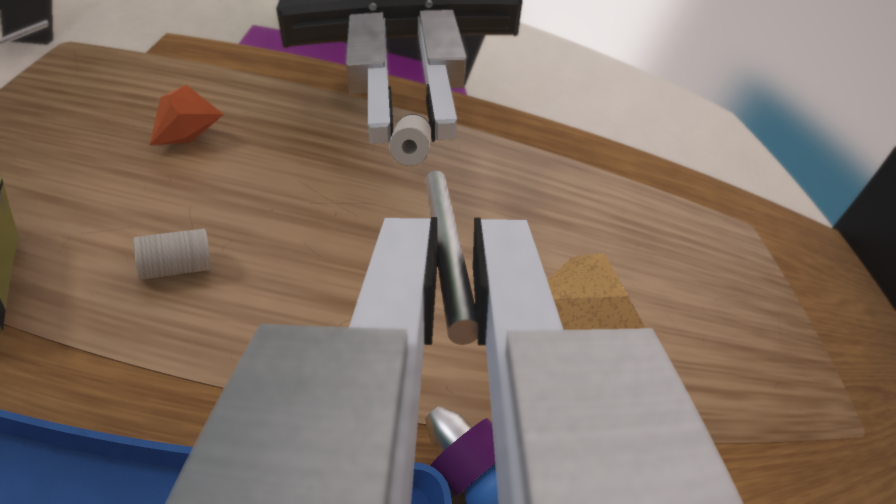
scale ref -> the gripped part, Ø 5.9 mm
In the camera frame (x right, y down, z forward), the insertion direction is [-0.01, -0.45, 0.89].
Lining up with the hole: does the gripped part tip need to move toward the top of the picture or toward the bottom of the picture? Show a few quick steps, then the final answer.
Tip at [435, 180], hole at [409, 146]
Gap along the axis ≈ 65.7 mm
Pushed straight in, it lands at [438, 129]
Its miss has a component of 16.8 px toward the top of the picture
Scale that way ≈ 2.33 px/mm
Offset = 16.8 / 2.33 = 7.2 mm
Final answer: Down
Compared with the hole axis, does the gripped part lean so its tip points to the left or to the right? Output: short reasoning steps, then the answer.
Tip at [435, 180]
50 mm back along its center line: [454, 278]
If it were straight, that would be at [431, 260]
The difference has a component of 22.2 px to the right
At about 4.99 px/mm, that's 22.2 / 4.99 = 4.4 mm
Its back end leans asin(4.4 / 50) = 5° that way, so its tip points to the left
Final answer: Left
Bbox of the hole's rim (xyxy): [401, 139, 416, 154]
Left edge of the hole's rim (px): [401, 146]
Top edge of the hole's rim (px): [409, 139]
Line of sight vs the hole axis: 15°
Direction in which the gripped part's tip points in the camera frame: [-0.10, -0.52, 0.85]
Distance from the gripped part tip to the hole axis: 14.0 mm
